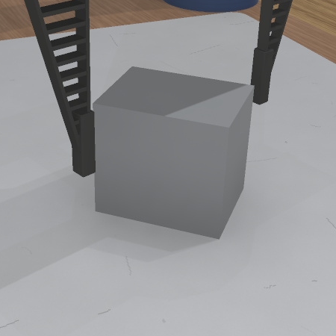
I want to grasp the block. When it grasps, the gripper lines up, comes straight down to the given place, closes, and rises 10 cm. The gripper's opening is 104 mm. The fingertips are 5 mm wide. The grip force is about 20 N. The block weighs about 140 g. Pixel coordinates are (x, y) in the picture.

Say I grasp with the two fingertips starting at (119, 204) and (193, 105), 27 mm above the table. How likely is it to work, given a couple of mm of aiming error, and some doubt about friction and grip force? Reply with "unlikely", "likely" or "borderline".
likely
